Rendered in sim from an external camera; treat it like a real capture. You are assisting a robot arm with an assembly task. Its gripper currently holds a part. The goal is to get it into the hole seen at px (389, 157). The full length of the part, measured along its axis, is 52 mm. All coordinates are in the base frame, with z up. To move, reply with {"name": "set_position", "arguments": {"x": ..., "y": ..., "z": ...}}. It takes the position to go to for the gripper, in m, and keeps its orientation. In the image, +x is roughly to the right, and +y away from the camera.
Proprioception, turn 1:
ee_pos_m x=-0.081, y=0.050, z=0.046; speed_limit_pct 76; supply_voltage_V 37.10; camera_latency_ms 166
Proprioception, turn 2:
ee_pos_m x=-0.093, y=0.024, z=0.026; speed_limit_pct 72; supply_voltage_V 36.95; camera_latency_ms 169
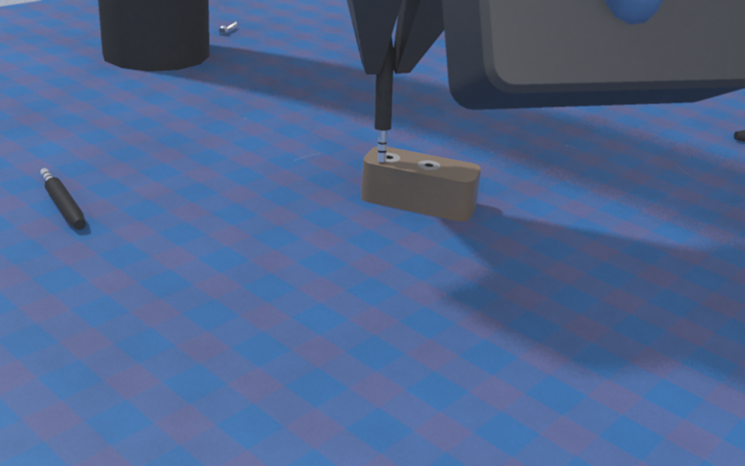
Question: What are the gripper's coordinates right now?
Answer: x=-0.093, y=0.024, z=0.026
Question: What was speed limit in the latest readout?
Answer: 72%
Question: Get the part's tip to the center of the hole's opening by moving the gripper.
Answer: {"name": "set_position", "arguments": {"x": -0.090, "y": 0.030, "z": 0.026}}
